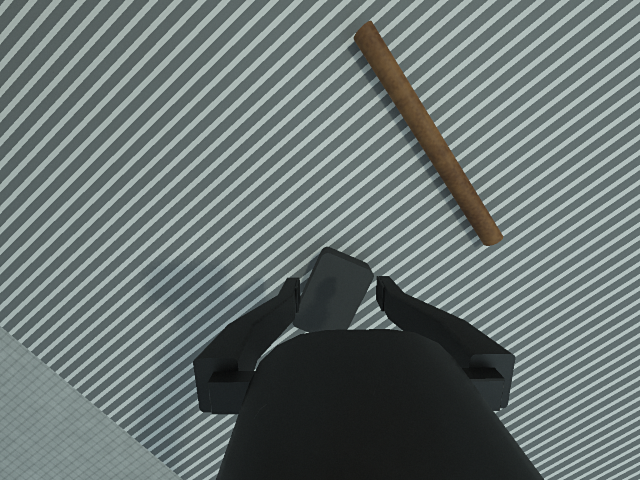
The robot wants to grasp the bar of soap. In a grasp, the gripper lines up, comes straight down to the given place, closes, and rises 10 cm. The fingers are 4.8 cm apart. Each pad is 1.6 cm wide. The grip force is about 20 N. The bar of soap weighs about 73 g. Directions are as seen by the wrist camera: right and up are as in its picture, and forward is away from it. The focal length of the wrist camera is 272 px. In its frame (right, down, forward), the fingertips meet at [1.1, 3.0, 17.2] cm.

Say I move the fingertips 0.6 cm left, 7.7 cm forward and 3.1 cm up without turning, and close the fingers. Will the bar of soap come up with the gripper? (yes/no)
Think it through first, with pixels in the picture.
Open fingertips: [300, 239] and [352, 238]
Their height above the table: 1.0 cm
Way in: clear.
Between the pads: nothing. They close 0.2 cm to the side of it.
Answer: no

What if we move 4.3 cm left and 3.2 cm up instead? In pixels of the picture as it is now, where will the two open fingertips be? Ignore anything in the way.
[231, 238] and [307, 237]

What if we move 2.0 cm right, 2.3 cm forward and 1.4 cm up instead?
[330, 263] and [397, 262]

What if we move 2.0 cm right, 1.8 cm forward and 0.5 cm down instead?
[330, 291] and [399, 290]

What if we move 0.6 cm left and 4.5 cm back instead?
[280, 306] and [383, 304]
